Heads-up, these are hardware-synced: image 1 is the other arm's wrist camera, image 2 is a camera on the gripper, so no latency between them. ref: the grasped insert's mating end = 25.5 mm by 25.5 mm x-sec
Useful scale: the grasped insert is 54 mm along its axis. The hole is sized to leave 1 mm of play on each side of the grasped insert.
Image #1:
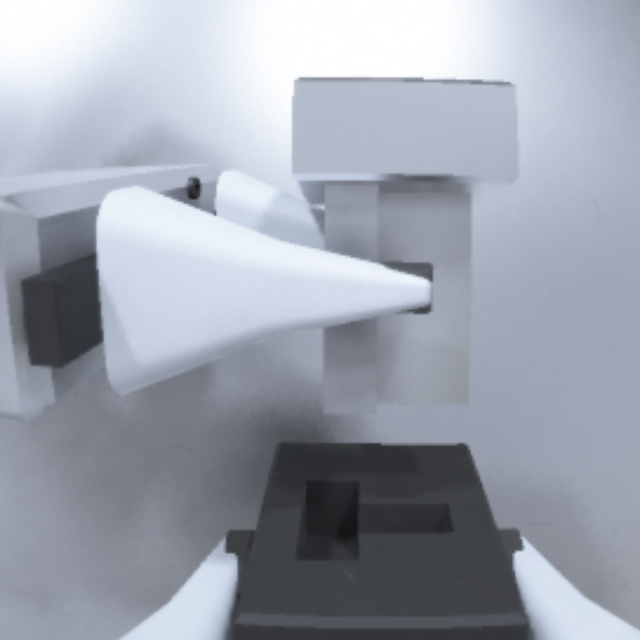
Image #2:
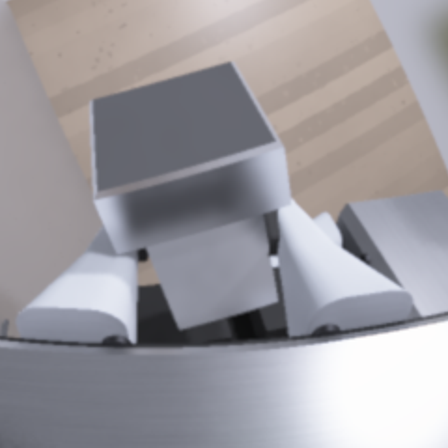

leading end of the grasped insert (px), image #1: (395, 400)
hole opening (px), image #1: (376, 517)
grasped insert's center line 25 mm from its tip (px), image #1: (397, 263)
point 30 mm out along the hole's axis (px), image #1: (382, 363)
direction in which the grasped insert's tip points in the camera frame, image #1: [-0.01, 1.00, 0.04]
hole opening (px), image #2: (246, 325)
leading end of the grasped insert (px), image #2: (218, 280)
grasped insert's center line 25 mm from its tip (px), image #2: (200, 217)
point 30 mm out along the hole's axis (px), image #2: (255, 258)
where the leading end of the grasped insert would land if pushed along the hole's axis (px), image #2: (215, 322)
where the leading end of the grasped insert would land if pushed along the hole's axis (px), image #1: (391, 494)
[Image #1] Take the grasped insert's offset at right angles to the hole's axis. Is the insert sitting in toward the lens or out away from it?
out
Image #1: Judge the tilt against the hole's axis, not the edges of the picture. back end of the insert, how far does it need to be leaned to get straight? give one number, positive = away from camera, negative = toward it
-12.0°
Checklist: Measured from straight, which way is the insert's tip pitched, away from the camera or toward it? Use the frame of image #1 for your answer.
The tip is pitched 12.0° toward the camera.
